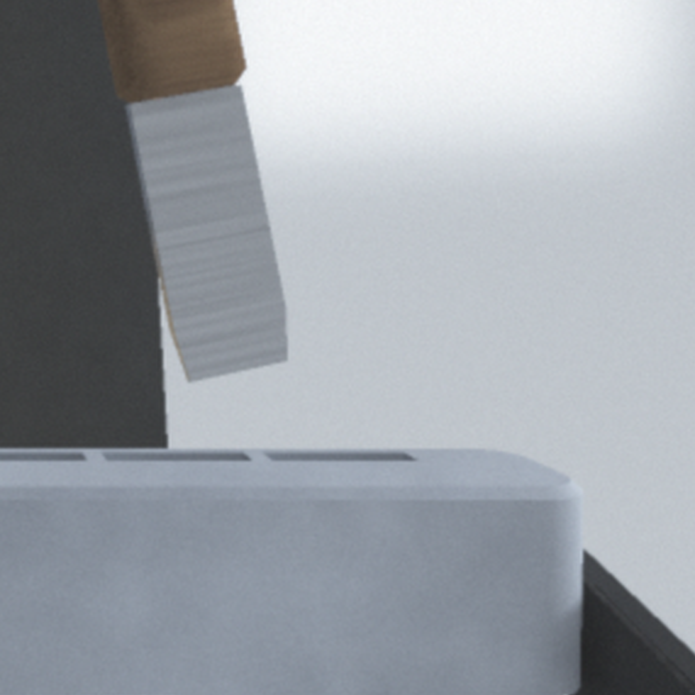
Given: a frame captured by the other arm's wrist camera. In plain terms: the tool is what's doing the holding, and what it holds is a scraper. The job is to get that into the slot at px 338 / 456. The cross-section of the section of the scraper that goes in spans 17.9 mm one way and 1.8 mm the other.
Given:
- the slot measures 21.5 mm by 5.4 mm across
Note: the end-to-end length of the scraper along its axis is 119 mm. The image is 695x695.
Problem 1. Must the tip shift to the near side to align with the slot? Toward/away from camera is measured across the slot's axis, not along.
No
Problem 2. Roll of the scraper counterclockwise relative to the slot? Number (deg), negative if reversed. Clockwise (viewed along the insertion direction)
9.7
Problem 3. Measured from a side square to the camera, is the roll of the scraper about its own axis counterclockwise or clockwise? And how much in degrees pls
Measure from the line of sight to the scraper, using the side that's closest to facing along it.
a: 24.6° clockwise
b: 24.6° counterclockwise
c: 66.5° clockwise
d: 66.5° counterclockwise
b
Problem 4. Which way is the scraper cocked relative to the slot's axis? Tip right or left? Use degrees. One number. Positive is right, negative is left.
11.3
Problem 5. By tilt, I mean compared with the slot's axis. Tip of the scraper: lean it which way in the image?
Left
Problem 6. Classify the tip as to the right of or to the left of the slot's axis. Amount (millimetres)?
Left, 14 mm
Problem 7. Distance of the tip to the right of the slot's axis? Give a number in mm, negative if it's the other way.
-14
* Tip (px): (238, 371)
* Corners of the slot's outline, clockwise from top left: (260, 451), (403, 451), (419, 460), (272, 460)
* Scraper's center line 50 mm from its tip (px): (173, 41)
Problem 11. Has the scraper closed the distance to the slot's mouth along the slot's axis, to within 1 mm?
No
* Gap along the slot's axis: 13 mm
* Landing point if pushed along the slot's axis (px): (237, 457)
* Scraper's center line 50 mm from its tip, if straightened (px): (241, 32)
